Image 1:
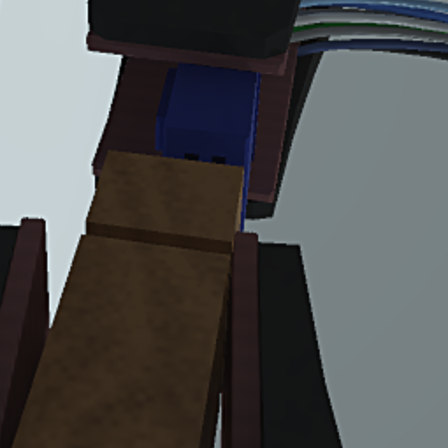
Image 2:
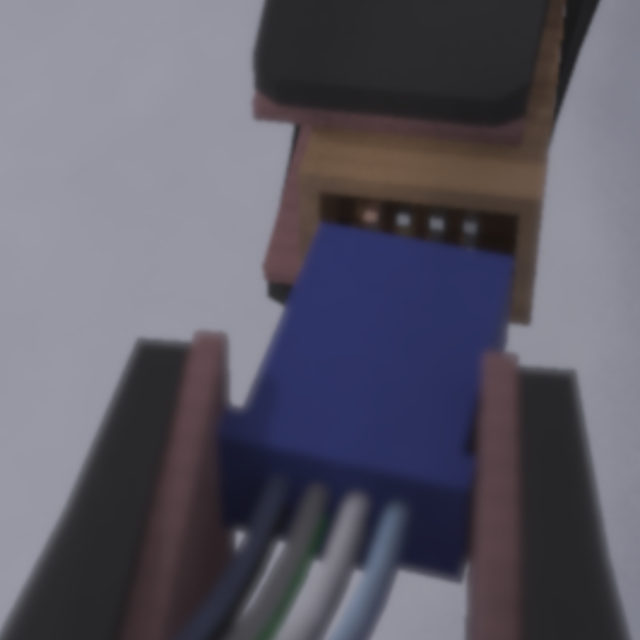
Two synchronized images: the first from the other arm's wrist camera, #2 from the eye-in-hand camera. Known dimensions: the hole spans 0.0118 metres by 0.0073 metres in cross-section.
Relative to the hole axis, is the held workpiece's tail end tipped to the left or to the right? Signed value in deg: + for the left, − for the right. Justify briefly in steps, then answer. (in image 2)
Tip at [415, 279]
10 mm back along its center line: [372, 407]
If it were straight, that would be at [390, 405]
The difference has a component of 16.8 px to the left
At about 19.35 px/mm, that's 16.8 / 19.35 = 0.9 mm
Its tail end leans asin(0.9 / 10) = 5° that way, so its tip points to the right
So: 5
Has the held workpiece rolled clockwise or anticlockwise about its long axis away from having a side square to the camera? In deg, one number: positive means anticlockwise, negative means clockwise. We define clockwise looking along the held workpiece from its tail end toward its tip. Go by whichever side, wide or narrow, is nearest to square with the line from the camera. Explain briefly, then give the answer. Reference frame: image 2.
Across its tip, its midline runs from [322, 262] to [511, 297]
Square to the camera, that would run from [324, 247] to [508, 311]
So it's rolled about 12° anticlockwise
So: 12
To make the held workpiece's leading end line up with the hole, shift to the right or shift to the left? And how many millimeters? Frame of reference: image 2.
0.3 mm left
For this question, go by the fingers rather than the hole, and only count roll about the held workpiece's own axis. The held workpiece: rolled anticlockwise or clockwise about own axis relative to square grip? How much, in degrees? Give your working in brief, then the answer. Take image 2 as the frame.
Across its tip, its midline runs from [322, 262] to [511, 297]
Square in the fingers, that would run from [322, 261] to [511, 297]
So it's rolled about 0°
So: 0°
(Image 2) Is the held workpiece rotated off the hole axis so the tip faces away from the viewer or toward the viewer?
Toward
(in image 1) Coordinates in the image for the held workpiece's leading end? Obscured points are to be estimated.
[202, 194]
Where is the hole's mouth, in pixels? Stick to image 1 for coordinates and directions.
[173, 234]
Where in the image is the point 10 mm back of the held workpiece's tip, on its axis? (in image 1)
[213, 126]
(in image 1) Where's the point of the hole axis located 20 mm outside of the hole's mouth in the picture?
[207, 82]
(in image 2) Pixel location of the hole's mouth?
[416, 250]
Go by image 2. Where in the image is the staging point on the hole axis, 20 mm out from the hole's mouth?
[363, 508]
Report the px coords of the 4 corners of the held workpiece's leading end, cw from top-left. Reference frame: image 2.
[321, 219], [515, 253], [508, 338], [322, 303]
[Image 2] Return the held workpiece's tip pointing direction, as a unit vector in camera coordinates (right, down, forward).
[0.30, -0.57, 0.77]
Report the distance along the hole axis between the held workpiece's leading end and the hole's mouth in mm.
4.4 mm
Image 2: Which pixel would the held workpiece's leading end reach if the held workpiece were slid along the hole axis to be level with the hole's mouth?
[425, 230]
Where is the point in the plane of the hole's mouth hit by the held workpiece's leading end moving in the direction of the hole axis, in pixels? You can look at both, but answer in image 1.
[195, 232]
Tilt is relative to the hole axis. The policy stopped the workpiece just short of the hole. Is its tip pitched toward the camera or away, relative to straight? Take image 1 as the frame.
Its tip is pitched toward the camera.
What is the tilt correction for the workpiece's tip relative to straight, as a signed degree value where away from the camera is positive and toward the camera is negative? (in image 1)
+5°
